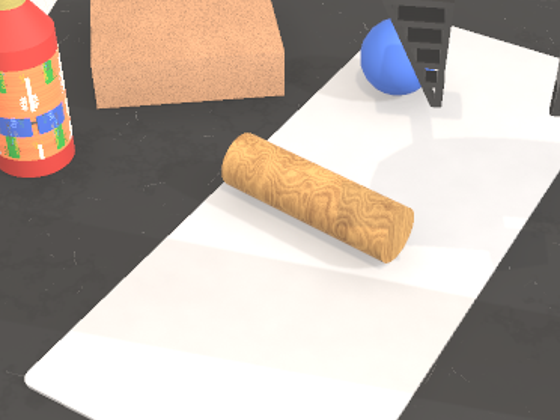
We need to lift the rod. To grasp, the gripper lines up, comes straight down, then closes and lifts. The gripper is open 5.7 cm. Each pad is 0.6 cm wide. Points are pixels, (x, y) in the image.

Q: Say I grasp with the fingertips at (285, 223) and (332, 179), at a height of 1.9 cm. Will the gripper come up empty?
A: No.
